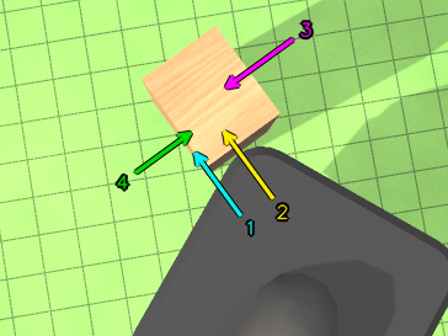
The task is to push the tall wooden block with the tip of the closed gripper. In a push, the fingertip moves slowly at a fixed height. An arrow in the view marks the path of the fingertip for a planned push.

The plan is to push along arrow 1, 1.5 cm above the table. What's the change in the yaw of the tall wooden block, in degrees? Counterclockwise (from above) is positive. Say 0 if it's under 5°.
-34
